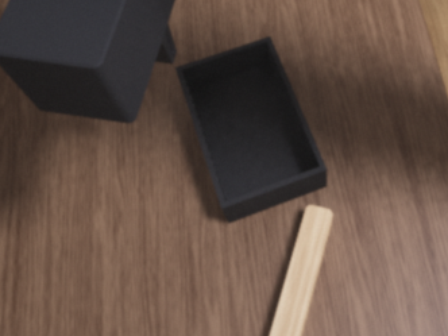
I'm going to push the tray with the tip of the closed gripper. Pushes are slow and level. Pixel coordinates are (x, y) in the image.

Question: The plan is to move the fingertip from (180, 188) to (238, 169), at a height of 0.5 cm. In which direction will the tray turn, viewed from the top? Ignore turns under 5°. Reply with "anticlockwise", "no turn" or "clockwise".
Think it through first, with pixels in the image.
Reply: In the image, it goes mostly right.
The center of mass is at (250, 129). Projected to the push's height, it's at (252, 133).
The push's line passes below the center of mass.
Pushing right, below the center of mass, turns it counterclockwise.
Answer: anticlockwise
